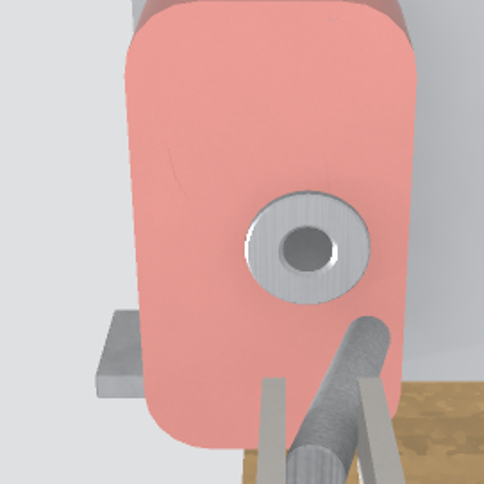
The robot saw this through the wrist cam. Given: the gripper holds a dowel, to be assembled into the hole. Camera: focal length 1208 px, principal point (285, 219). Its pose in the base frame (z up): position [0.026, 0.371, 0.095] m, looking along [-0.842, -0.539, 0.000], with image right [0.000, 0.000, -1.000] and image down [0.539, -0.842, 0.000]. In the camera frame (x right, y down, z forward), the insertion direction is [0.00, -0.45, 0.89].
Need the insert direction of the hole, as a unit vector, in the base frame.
[-0.99, -0.10, 0.00]
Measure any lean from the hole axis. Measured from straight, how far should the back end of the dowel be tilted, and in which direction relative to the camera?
19°, away from the camera
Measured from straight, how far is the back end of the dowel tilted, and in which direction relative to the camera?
19°, toward the camera
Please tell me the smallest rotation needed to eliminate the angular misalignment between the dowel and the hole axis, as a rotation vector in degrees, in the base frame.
[-1, 10, -18]
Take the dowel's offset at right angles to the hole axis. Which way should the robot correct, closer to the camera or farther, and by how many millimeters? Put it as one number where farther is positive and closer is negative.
-15 mm
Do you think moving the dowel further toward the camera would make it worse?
No
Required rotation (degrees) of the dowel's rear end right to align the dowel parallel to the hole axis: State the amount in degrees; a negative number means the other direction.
+8
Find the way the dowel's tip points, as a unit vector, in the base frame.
[-0.90, -0.40, -0.16]
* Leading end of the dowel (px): (368, 337)
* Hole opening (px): (308, 251)
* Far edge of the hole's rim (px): (309, 273)
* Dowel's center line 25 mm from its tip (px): (352, 377)
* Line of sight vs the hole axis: 28°
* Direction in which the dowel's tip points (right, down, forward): [0.16, -0.15, 0.97]
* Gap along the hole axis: 5 mm
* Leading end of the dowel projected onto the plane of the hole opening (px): (366, 321)
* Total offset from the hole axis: 18 mm
